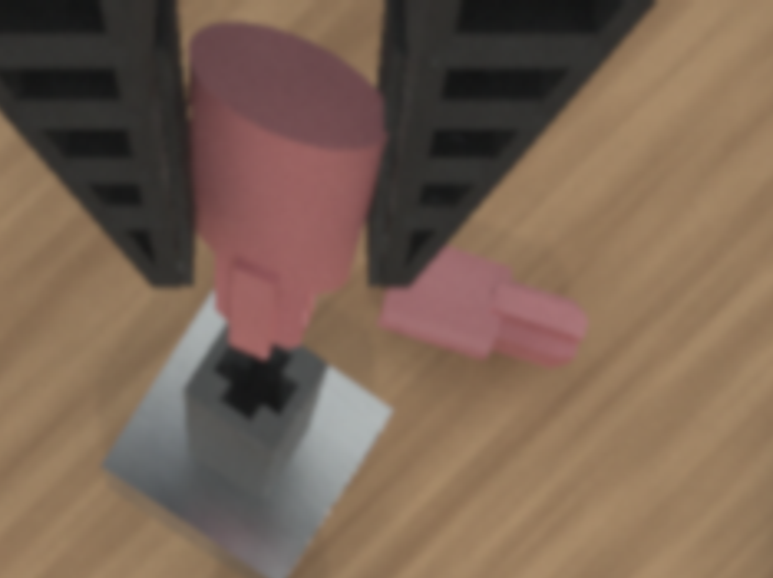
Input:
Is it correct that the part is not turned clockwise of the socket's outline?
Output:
Yes

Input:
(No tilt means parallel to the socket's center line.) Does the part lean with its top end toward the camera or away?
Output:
away

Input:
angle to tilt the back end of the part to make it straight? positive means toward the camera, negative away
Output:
+2°

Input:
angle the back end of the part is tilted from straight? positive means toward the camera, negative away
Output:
-2°

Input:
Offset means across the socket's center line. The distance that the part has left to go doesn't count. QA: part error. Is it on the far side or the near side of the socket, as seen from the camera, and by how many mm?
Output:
Near side, 4 mm

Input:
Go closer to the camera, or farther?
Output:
Farther.

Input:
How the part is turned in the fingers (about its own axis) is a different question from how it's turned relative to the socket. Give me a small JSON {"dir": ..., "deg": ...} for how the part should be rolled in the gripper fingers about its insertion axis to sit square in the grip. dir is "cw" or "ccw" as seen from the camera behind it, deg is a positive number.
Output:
{"dir": "ccw", "deg": 21}

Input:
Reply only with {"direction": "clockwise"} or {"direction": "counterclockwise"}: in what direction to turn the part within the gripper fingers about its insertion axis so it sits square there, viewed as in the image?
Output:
{"direction": "counterclockwise"}
